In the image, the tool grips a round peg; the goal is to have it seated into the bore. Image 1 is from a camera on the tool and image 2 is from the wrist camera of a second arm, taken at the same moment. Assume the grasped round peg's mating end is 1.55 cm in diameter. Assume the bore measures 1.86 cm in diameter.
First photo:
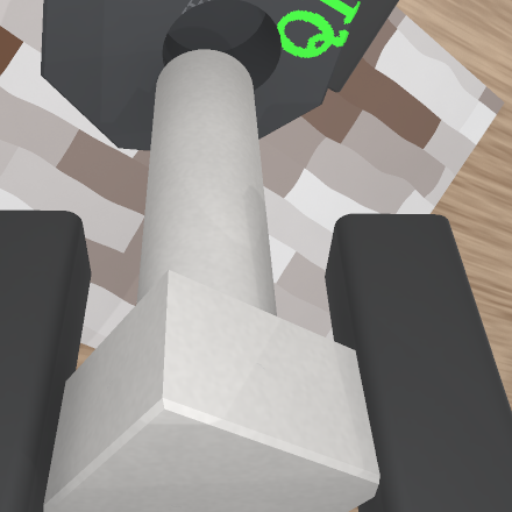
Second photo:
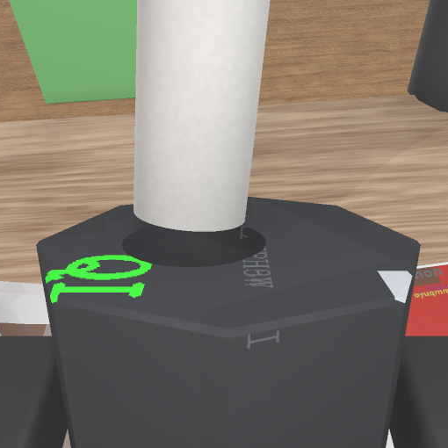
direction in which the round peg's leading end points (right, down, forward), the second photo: [-0.10, 0.89, 0.45]

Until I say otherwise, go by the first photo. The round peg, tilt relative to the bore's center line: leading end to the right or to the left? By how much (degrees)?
4.3 degrees right

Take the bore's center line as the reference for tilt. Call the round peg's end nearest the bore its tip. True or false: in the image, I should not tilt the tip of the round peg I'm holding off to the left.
False
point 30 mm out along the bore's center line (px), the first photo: [247, 186]
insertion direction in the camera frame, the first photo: [-0.08, -0.68, 0.73]
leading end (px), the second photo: [189, 214]

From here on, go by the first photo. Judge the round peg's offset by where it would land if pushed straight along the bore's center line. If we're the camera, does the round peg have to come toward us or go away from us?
toward us

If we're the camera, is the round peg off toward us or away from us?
away from us
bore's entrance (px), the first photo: [222, 52]
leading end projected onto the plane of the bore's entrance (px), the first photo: [203, 85]

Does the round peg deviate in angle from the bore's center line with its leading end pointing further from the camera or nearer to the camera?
further
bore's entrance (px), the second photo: [194, 240]
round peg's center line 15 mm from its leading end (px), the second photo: [197, 98]
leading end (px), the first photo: [204, 92]
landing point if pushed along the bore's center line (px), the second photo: [190, 225]
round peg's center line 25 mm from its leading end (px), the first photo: [205, 197]
